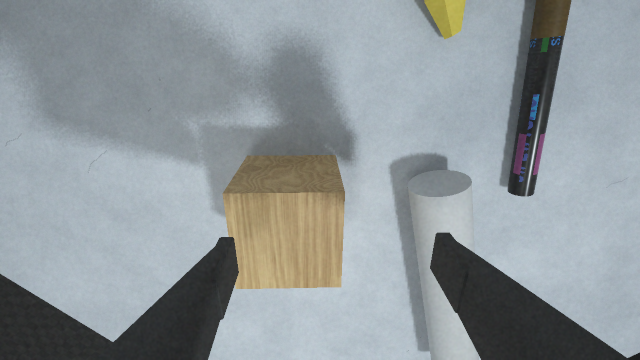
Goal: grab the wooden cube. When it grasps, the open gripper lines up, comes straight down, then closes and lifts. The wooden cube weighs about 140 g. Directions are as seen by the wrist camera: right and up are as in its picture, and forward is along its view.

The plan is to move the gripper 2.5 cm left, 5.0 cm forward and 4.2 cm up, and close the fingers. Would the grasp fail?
No.
